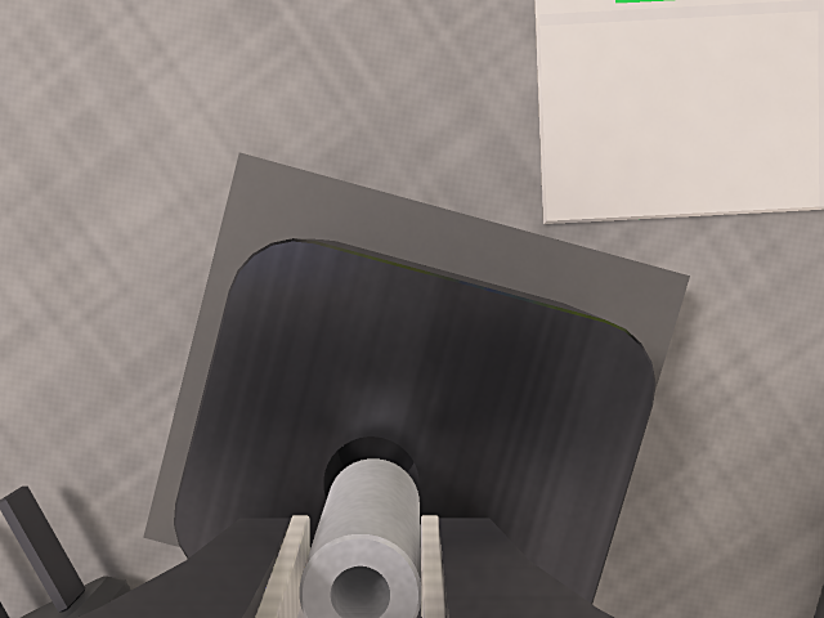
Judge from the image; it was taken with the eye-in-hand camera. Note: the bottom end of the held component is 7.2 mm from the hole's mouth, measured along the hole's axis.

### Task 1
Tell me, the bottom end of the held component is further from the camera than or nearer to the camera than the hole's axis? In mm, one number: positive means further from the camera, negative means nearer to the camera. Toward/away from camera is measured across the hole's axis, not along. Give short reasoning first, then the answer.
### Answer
Tip at [373, 503], hole at [371, 483]
Gap along the axis ≈ 7.2 mm
Pushed straight in, it lands at [376, 481]
Its miss has a component of 3.0 px nearer to the camera
Scale that way ≈ 8.89 px/mm
Offset = 3.0 / 8.89 = 0.3 mm
Answer: -0.3

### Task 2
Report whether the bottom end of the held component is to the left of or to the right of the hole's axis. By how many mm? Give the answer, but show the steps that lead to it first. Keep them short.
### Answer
Tip at [373, 503], hole at [371, 483]
Gap along the axis ≈ 7.2 mm
Pushed straight in, it lands at [376, 481]
Its miss has a component of 5.1 px to the right
Scale that way ≈ 9.1 px/mm
Offset = 5.1 / 9.1 = 0.6 mm
Answer: Right, 0.6 mm

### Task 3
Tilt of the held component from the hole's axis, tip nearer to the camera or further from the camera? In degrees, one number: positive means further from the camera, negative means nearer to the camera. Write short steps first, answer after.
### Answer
Tip at [373, 503]
20 mm back along its center line: [360, 594]
If it were straight, that would be at [360, 594]
The difference has a component of 0.6 px further from the camera
At about 12.92 px/mm, that's 0.6 / 12.92 = 0.0 mm
Its back end leans asin(0.0 / 20) = 0° that way
Answer: 0
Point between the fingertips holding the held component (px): [365, 541]
